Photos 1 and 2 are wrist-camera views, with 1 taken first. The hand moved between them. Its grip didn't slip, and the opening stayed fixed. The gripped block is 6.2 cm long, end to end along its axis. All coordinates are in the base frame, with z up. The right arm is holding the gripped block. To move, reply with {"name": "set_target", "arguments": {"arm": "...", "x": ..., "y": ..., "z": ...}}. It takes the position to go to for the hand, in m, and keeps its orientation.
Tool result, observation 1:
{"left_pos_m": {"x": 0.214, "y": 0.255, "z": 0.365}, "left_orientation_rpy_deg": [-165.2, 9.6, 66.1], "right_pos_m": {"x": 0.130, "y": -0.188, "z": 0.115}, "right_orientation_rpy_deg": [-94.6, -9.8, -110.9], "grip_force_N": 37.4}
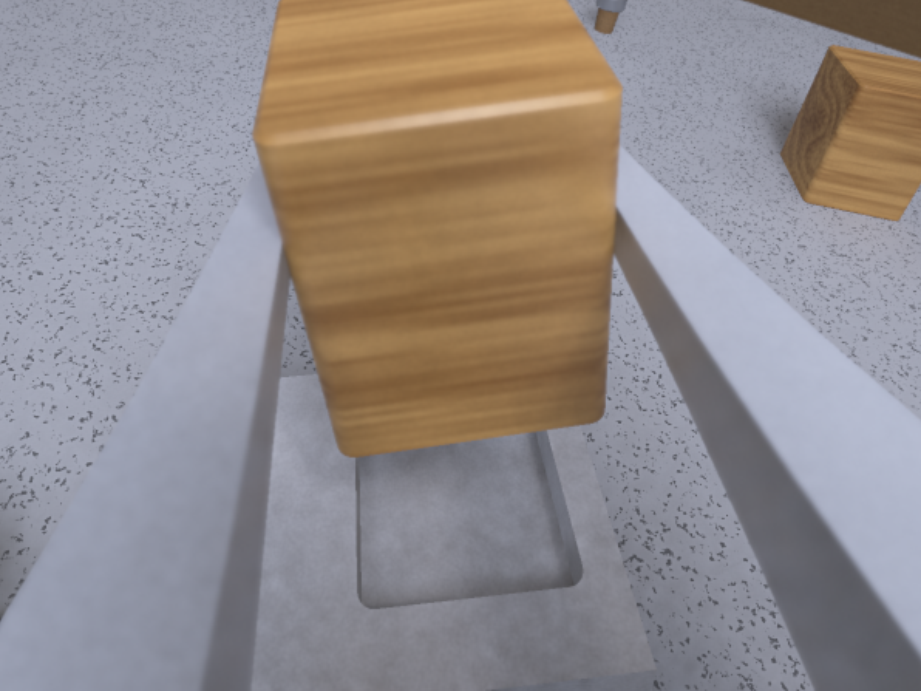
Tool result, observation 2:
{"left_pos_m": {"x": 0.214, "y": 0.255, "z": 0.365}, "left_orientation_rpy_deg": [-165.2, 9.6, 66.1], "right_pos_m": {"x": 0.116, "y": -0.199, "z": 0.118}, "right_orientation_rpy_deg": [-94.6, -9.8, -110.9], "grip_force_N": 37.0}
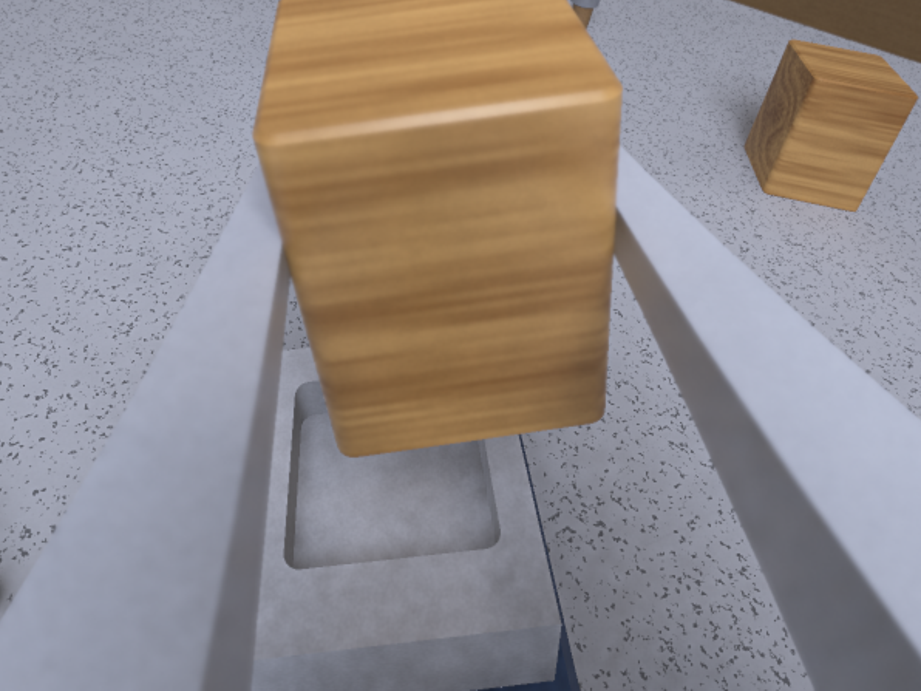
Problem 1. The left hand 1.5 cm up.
{"name": "set_target", "arguments": {"arm": "left", "x": 0.214, "y": 0.255, "z": 0.380}}

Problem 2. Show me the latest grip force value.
37.0 N
